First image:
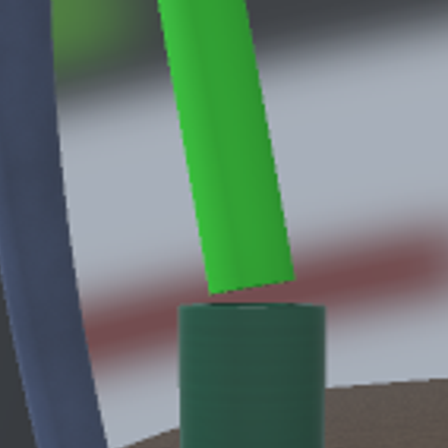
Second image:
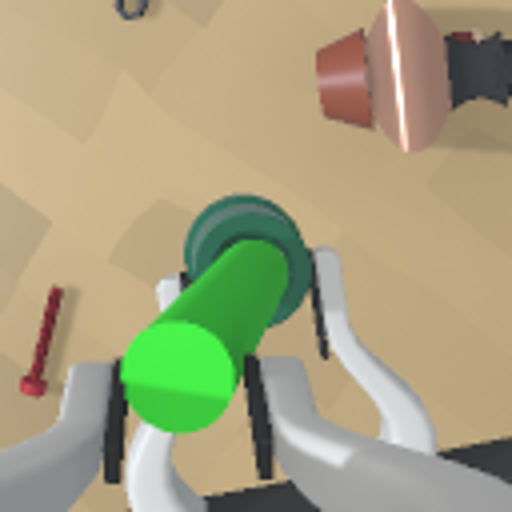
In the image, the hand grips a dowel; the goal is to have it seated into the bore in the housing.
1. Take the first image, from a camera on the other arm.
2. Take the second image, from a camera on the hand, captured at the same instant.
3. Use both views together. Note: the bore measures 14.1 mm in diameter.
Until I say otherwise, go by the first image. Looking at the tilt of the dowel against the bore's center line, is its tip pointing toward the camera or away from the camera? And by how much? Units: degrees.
Toward, 2°
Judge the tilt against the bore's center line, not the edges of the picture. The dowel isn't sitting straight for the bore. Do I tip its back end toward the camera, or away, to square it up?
Toward
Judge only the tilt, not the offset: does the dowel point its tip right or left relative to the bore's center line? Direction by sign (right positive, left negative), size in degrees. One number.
10
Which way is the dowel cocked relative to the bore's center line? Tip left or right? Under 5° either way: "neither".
Right
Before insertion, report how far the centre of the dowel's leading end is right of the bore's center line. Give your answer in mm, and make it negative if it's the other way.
0
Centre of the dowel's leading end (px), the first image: (252, 287)
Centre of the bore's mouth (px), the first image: (252, 304)
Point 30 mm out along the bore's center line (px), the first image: (252, 115)
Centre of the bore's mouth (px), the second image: (252, 272)
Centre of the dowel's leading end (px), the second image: (253, 274)
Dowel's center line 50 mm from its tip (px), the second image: (218, 322)
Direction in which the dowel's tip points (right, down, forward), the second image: [0.19, -0.25, 0.95]
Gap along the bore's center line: 3 mm
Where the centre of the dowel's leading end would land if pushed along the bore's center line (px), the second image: (252, 272)
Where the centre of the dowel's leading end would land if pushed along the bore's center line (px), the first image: (252, 304)
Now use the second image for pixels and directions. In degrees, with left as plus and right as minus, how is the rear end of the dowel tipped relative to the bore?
+10°
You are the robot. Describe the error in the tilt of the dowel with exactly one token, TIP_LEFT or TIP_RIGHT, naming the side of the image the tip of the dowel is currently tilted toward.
TIP_RIGHT
